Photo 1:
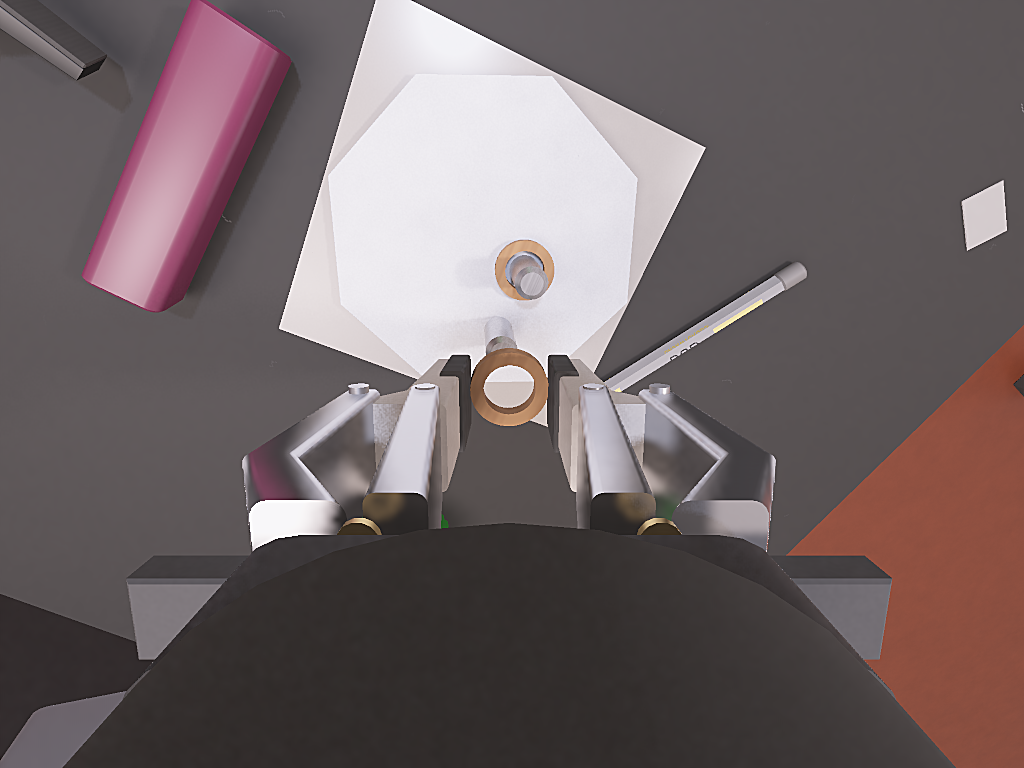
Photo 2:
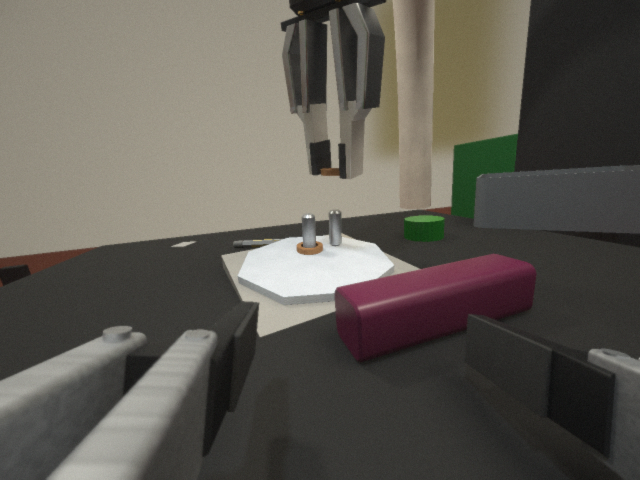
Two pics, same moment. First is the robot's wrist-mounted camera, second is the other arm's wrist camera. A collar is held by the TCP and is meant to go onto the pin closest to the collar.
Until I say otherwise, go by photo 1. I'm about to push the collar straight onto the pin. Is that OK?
Yes. It's lined up and straight, so push it straight on.
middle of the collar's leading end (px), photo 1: (508, 384)
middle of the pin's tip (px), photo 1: (502, 353)
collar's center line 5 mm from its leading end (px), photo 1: (509, 389)
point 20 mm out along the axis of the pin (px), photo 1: (504, 370)
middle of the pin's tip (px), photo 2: (335, 210)
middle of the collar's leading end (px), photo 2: (334, 174)
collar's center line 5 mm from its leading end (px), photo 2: (334, 169)
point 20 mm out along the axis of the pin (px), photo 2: (334, 189)
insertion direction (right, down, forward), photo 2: [0.03, 0.95, 0.32]
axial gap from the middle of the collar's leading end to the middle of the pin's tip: 33.6 mm
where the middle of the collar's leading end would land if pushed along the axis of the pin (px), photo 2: (334, 210)
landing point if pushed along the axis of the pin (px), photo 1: (503, 353)
